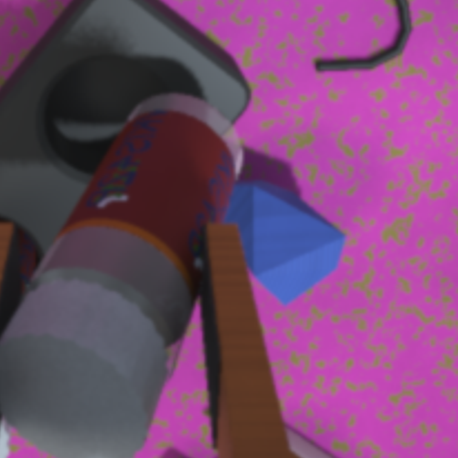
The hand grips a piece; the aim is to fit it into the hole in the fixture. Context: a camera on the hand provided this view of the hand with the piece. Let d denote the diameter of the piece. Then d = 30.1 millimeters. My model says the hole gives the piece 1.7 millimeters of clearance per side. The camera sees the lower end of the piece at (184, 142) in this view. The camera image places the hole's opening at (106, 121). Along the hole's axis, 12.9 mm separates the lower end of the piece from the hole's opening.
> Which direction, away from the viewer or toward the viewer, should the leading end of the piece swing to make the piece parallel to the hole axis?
Away

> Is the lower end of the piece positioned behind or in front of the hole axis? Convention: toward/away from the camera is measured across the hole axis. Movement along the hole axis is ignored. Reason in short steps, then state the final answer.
Leading end at (184, 142), hole at (106, 121)
Gap along the axis ≈ 12.9 mm
Pushed straight in, it lands at (178, 121)
Its miss has a component of 11.9 px away from the viewer
Scale that way ≈ 3.5 px/mm
Offset = 11.9 / 3.5 = 3.4 mm
Answer: Behind

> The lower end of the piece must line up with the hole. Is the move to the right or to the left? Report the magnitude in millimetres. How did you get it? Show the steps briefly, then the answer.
Leading end at (184, 142), hole at (106, 121)
Gap along the axis ≈ 12.9 mm
Pushed straight in, it lands at (178, 121)
Its miss has a component of 71.3 px to the right
Scale that way ≈ 3.75 px/mm
Offset = 71.3 / 3.75 = 19.0 mm
Answer: Left, 19.0 mm

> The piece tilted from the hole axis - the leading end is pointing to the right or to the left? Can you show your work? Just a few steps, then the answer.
Leading end at (184, 142)
50 mm back along its center line: (118, 286)
If it were straight, that would be at (216, 258)
The difference has a component of 101.3 px to the left
At about 5.26 px/mm, that's 101.3 / 5.26 = 19.3 mm
Its back end leans asin(19.3 / 50) = 23° that way, so its leading end points to the right
Answer: Right
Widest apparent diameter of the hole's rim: 126 px
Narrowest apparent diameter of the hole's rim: 117 px
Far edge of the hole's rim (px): (116, 178)
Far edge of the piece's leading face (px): (192, 186)
